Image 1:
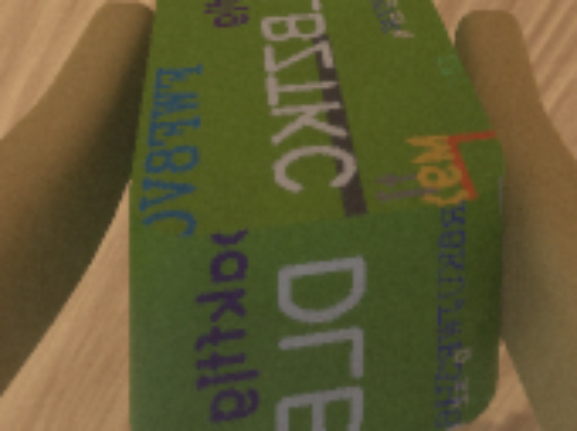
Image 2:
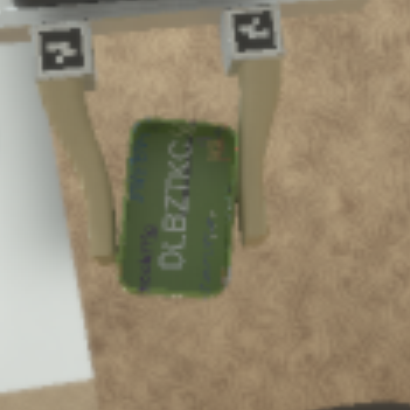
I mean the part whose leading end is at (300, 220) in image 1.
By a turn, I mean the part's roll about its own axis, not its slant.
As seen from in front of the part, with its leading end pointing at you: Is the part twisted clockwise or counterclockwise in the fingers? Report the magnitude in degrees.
Clockwise, 11°

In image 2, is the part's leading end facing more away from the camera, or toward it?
Toward
